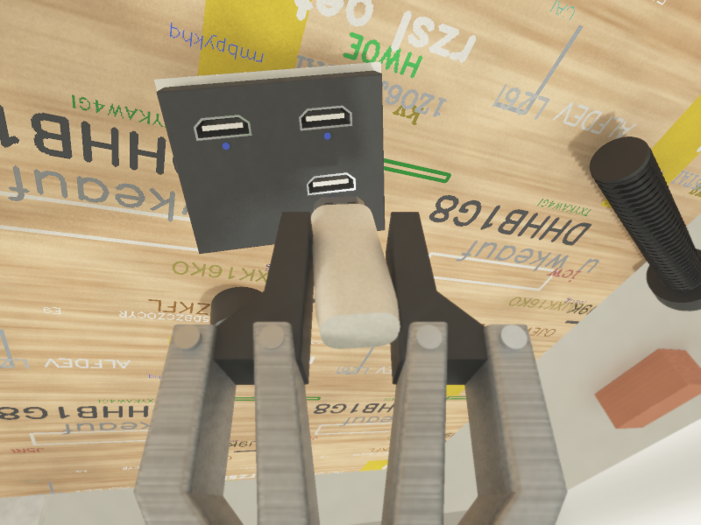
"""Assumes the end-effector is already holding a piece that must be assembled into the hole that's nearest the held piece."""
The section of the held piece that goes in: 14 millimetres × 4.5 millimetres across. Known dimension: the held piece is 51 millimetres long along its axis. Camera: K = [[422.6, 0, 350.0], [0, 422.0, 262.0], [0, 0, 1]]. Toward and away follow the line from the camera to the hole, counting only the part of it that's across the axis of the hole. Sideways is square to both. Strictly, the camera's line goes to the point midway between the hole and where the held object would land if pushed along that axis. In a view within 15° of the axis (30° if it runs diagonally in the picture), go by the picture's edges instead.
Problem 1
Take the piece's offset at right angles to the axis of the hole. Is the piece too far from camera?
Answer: Yes
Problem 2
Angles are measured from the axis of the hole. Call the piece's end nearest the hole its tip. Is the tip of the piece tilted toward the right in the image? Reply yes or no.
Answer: yes
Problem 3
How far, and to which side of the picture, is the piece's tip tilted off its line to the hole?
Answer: 6.4° to the right
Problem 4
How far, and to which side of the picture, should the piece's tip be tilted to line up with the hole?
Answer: 6.4° to the left
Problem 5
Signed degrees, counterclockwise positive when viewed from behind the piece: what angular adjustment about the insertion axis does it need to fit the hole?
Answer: +3.2
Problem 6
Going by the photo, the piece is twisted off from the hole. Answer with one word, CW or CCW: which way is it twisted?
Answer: CW
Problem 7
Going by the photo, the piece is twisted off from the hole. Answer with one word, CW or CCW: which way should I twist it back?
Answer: CCW
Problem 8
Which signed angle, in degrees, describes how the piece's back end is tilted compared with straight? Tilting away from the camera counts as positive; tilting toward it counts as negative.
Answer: +5.0°
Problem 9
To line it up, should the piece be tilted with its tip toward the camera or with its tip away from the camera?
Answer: Tilt it 5.0° with its tip away from the camera.
